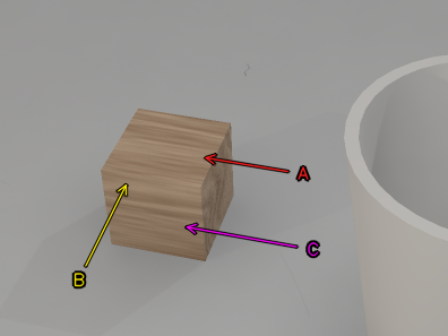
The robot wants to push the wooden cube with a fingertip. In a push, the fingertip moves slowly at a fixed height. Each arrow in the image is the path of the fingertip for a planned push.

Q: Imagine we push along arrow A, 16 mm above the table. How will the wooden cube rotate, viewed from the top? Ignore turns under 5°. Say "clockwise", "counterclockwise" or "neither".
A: counterclockwise
